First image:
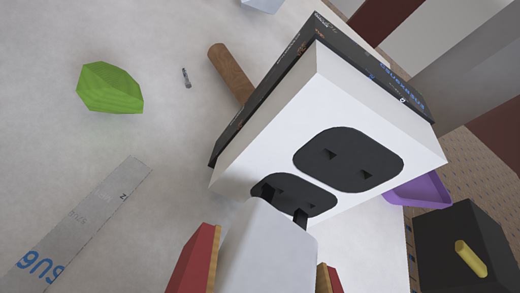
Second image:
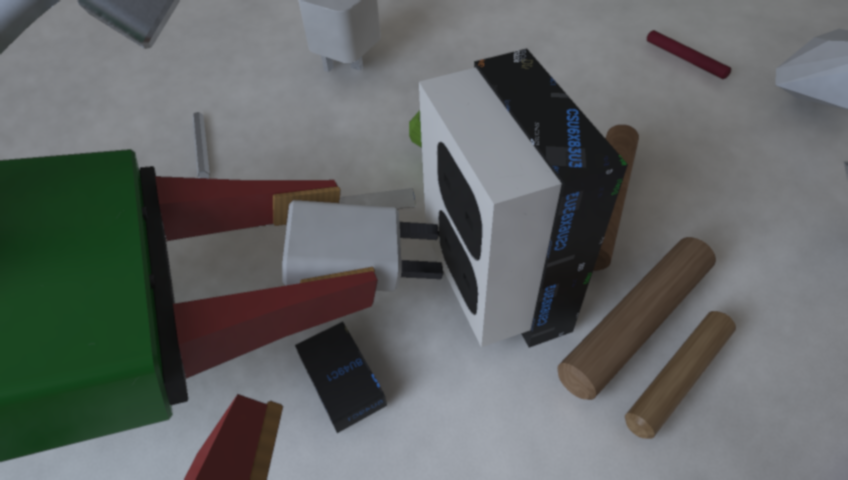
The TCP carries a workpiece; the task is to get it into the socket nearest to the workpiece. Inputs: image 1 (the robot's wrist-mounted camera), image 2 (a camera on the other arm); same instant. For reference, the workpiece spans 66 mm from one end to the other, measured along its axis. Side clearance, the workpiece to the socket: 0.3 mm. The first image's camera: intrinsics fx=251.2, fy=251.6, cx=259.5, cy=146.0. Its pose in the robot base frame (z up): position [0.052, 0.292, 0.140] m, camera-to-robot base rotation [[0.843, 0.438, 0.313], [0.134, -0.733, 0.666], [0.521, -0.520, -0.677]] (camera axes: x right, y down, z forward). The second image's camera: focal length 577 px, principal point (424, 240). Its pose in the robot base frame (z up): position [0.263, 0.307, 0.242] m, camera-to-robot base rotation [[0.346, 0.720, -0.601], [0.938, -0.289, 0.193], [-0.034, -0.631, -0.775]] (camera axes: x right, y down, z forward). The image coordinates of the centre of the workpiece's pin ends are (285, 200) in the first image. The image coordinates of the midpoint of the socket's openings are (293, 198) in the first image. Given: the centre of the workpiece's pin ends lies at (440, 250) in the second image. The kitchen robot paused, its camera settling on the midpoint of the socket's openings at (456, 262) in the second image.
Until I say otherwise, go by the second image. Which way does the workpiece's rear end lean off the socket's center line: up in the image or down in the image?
Up
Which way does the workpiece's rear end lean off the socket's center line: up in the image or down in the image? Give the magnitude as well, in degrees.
20° up
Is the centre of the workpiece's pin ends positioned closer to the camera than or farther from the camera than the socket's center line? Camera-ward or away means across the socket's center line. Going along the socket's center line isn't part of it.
Farther
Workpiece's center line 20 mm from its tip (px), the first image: (277, 228)
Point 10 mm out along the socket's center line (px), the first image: (292, 214)
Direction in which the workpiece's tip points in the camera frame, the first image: [0.26, -0.46, 0.85]
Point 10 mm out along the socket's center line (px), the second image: (435, 269)
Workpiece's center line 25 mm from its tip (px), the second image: (383, 247)
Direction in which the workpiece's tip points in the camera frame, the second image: [0.98, 0.06, 0.17]
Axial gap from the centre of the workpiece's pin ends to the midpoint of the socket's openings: 5.2 mm
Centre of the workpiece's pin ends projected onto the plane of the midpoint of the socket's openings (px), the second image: (451, 247)
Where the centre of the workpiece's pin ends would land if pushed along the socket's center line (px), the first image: (285, 191)
